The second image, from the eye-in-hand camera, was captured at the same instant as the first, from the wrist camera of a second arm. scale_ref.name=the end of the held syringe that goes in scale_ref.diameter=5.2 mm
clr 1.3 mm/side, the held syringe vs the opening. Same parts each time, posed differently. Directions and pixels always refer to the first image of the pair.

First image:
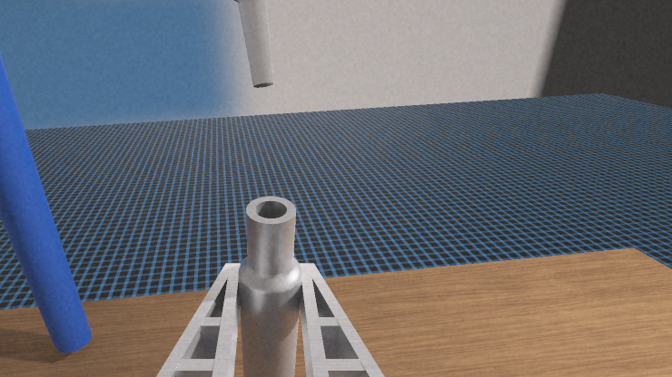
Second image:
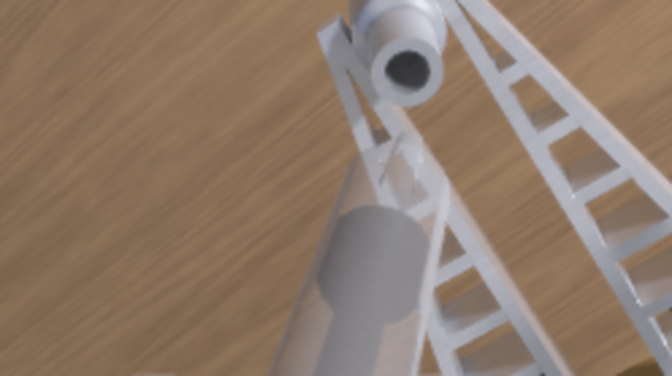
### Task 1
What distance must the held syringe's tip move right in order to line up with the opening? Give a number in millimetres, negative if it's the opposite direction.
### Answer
1.8

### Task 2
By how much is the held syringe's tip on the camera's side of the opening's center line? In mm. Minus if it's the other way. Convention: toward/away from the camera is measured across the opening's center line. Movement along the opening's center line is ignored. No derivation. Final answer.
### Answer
-0.6

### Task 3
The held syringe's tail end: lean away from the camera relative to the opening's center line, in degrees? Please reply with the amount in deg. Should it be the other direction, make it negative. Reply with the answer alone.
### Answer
6

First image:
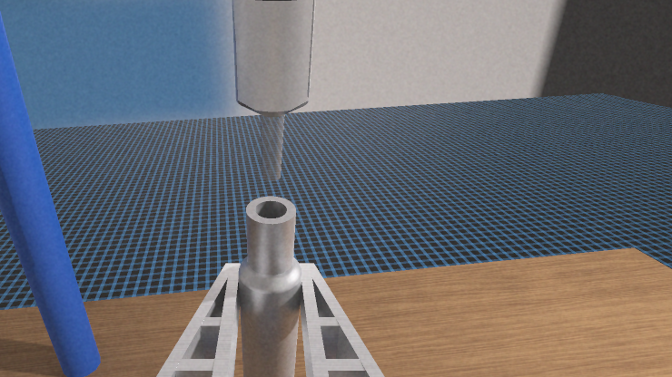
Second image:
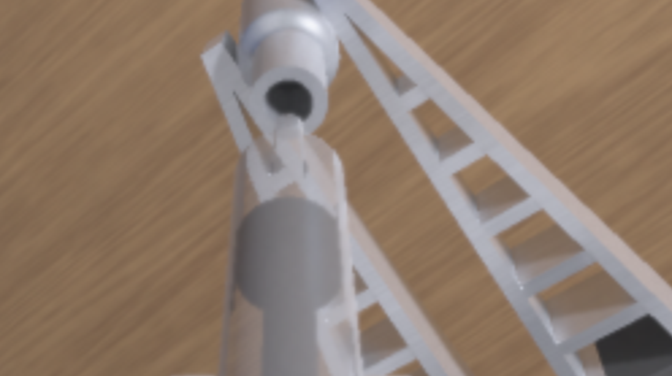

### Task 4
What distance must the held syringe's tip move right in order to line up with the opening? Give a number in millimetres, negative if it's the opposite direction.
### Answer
0.0

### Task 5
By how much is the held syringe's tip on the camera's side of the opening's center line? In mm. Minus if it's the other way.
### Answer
0.0

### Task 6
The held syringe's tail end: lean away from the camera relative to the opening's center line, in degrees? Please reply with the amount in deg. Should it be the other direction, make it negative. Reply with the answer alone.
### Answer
0

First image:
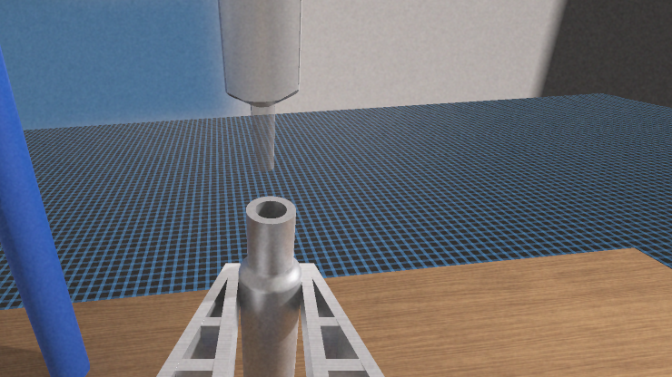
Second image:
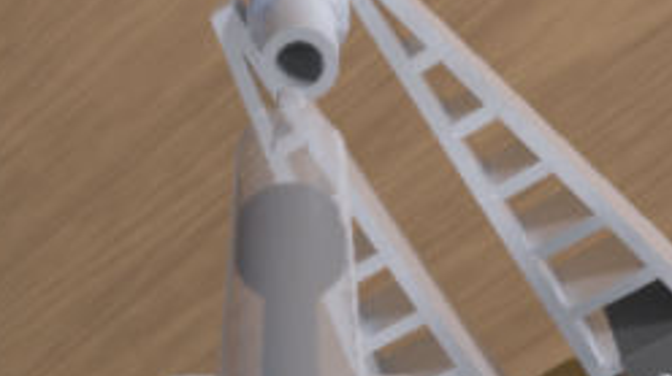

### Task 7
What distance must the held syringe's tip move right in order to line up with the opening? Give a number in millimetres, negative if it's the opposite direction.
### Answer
1.6

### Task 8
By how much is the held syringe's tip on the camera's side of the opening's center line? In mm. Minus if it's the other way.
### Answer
-0.3

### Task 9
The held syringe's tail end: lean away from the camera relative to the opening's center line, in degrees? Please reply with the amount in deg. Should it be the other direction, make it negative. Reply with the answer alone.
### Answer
-2

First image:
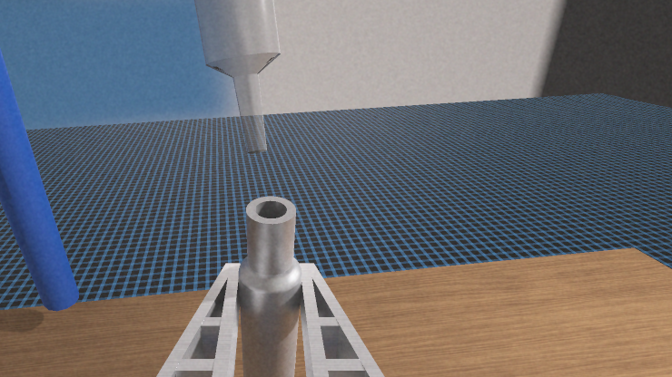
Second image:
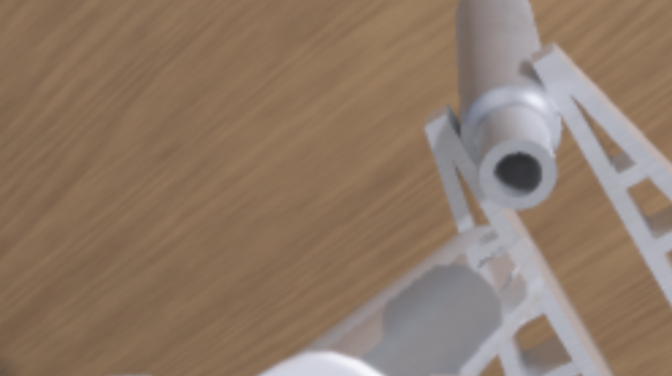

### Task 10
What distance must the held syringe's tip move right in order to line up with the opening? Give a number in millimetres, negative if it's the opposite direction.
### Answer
3.2

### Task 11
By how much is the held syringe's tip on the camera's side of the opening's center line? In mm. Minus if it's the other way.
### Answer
4.2

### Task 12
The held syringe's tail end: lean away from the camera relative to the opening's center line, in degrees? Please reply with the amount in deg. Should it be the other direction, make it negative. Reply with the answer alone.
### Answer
19
